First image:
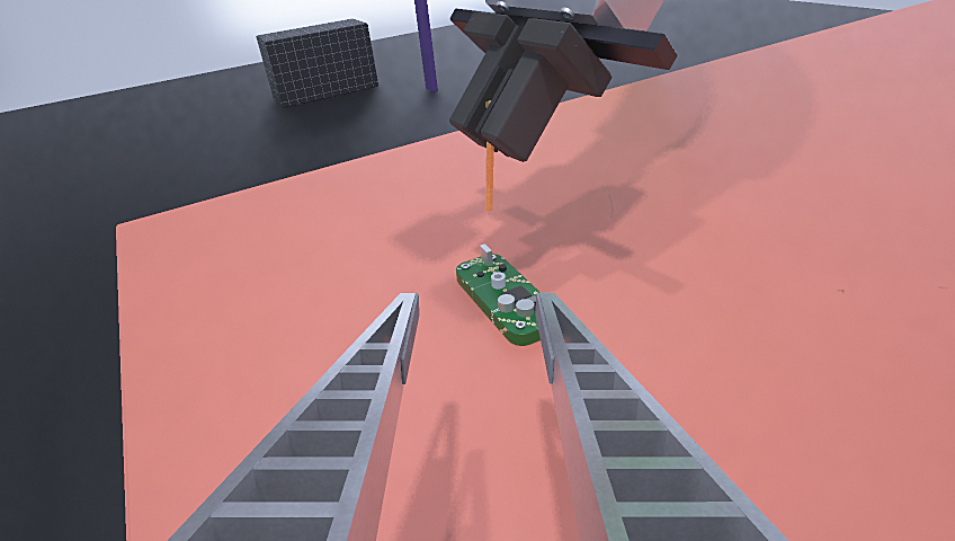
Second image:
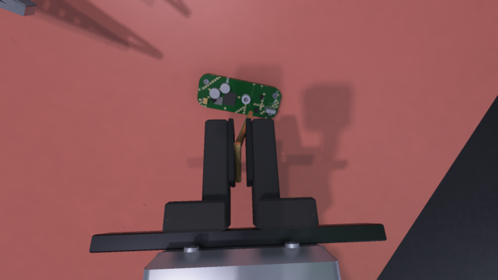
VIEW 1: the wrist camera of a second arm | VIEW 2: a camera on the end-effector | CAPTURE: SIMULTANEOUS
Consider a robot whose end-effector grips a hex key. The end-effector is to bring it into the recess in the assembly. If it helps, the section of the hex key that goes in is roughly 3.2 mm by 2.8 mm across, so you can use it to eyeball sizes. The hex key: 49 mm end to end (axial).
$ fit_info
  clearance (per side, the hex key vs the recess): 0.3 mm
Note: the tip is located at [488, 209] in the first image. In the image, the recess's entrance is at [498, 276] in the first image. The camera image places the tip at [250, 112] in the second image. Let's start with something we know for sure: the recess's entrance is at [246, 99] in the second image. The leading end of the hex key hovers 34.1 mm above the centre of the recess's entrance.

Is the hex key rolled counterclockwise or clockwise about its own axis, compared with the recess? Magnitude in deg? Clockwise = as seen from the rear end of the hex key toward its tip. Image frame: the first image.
Hard to tell from this view: somewhere between 21° clockwise and 35° counterclockwise. A closer look or another angle would help.

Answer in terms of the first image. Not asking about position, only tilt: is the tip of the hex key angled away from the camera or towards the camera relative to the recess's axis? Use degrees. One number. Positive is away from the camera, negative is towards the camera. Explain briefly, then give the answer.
Tip at [488, 209]
30 mm back along its center line: [490, 147]
If it were straight, that would be at [483, 142]
The difference has a component of 4.1 px towards the camera
At about 0.94 px/mm, that's 4.1 / 0.94 = 4.4 mm
Its rear end leans asin(4.4 / 30) = 8° that way, so its tip points away from the camera
Final answer: 8
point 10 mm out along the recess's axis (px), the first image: [496, 258]
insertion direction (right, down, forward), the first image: [0.08, 0.83, 0.55]
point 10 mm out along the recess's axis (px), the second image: [246, 103]
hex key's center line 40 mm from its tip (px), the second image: [240, 139]
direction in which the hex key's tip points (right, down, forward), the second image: [0.12, -0.41, 0.91]
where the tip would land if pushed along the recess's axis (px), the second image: [248, 98]
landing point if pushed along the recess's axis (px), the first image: [494, 275]

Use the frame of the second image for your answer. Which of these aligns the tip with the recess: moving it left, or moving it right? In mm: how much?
left, 1.8 mm
